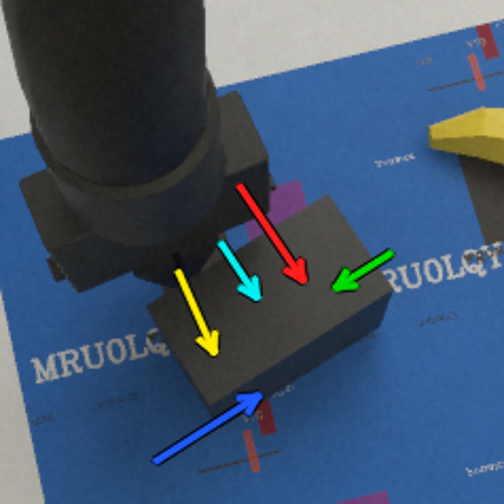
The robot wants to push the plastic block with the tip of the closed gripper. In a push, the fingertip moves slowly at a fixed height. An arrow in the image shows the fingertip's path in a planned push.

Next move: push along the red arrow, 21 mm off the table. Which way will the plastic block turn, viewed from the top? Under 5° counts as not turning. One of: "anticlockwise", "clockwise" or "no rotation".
clockwise
